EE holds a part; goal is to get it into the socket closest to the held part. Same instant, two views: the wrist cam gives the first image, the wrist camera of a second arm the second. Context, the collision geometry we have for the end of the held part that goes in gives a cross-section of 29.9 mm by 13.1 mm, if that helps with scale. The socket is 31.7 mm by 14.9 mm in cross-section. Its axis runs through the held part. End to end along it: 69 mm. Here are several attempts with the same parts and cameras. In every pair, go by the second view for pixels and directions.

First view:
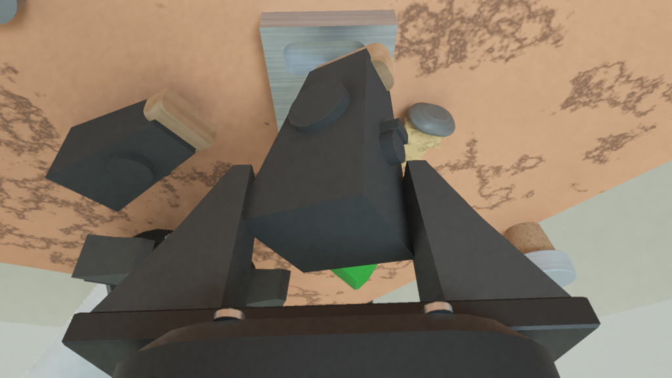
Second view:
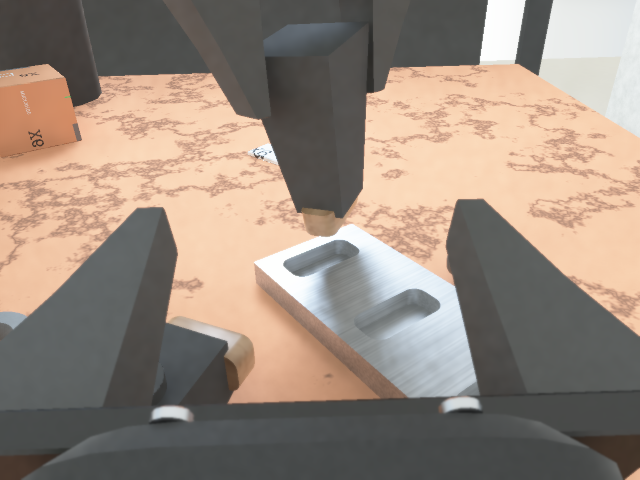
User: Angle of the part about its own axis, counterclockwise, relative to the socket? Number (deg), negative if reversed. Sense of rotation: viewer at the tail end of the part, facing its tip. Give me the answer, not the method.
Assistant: 29
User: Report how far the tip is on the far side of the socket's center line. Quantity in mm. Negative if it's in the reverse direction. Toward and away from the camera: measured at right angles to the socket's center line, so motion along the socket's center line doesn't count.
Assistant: 10
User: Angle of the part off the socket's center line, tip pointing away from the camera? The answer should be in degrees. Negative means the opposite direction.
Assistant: 5
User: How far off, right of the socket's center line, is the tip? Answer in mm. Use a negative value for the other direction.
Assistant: 5
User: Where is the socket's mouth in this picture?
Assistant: (321,257)
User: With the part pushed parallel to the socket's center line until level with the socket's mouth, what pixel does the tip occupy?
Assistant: (333,244)
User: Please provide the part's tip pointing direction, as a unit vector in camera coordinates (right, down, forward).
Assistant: [0.14, 0.80, 0.58]

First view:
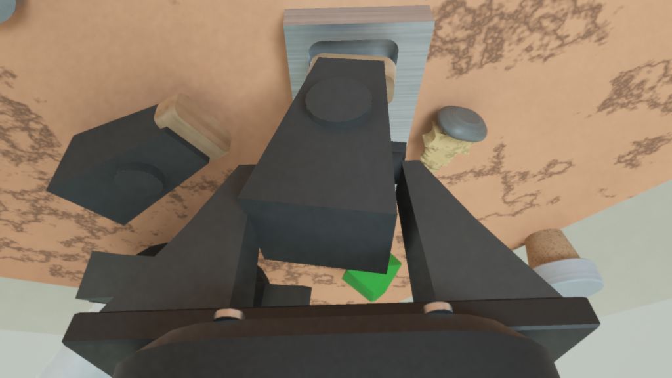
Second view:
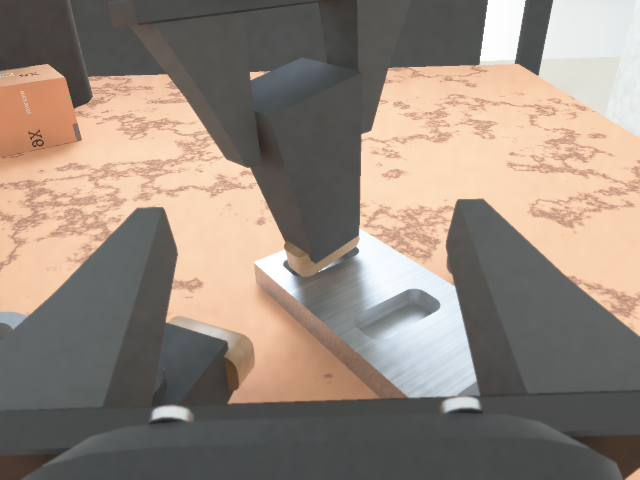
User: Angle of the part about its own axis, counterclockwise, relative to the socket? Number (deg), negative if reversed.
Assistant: 2
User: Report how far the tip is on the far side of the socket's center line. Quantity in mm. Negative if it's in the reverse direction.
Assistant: -2
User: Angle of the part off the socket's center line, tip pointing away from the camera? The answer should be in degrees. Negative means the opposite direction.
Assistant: 6
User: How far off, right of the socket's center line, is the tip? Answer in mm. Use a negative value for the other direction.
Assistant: 1
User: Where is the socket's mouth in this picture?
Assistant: (321,257)
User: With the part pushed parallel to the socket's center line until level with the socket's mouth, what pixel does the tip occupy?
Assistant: (325,259)
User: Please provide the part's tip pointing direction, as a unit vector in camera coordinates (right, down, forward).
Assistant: [0.18, 0.78, 0.60]

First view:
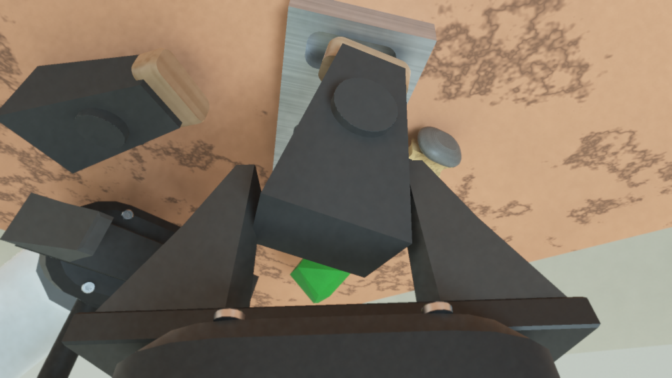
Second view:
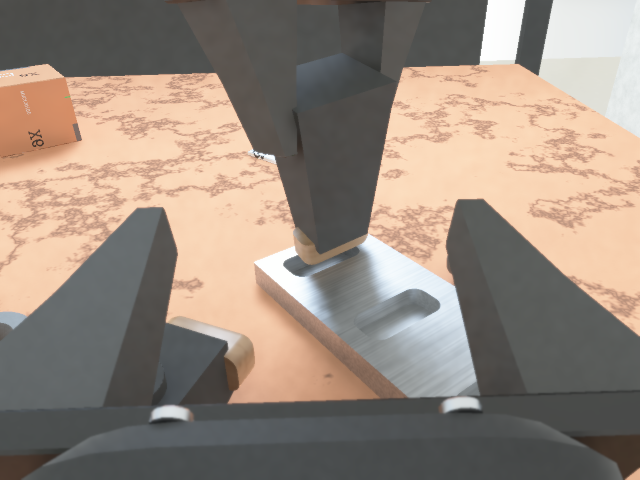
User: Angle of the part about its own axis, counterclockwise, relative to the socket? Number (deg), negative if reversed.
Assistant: -6
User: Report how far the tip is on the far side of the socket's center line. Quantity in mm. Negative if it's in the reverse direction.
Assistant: 5
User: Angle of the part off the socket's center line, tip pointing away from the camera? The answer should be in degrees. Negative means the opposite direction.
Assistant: 9
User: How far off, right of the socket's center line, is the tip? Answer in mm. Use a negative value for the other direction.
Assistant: 4
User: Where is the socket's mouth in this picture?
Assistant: (321,257)
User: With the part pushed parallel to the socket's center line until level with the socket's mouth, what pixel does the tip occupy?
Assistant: (331,250)
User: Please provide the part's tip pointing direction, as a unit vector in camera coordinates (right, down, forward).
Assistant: [0.06, 0.76, 0.64]
